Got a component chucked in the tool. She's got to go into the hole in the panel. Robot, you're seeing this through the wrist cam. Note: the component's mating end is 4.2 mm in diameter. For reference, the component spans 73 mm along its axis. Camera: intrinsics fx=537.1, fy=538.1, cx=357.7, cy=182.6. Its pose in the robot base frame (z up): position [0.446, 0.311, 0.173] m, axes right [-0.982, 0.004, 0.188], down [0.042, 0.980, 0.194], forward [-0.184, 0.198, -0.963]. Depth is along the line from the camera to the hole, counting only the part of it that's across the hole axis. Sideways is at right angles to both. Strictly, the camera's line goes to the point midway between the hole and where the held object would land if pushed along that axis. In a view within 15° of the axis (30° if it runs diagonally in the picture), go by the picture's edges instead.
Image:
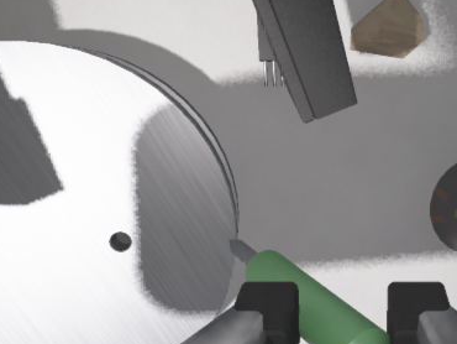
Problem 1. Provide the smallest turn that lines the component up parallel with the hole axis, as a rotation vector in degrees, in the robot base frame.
[2, 21, 0]

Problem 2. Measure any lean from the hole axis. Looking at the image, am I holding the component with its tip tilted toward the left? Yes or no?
Yes

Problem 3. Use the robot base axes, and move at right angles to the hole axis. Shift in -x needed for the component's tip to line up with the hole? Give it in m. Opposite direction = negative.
-0.0290

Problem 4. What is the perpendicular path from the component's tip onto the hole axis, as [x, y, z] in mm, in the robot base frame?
[29.0, -1.0, 0.0]

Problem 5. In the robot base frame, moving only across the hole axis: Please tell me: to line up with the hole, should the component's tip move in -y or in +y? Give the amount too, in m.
-y, 0.0010 m

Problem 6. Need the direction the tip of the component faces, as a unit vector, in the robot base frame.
[0.36, -0.03, -0.93]

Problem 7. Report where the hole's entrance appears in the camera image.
(120, 241)

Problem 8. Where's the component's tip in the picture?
(230, 240)

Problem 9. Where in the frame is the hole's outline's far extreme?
(116, 250)

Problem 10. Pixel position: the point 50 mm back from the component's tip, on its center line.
(312, 310)

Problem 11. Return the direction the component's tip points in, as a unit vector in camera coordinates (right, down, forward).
[-0.53, -0.19, 0.83]

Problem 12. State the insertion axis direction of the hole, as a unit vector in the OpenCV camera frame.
[-0.19, -0.19, 0.96]

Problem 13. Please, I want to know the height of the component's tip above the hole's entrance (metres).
0.0016 m

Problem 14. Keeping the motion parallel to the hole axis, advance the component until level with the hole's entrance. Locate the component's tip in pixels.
(230, 238)

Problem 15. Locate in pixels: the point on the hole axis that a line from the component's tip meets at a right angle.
(119, 243)

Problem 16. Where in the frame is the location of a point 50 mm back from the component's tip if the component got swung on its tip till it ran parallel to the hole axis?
(219, 319)

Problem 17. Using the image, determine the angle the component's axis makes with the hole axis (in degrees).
21°
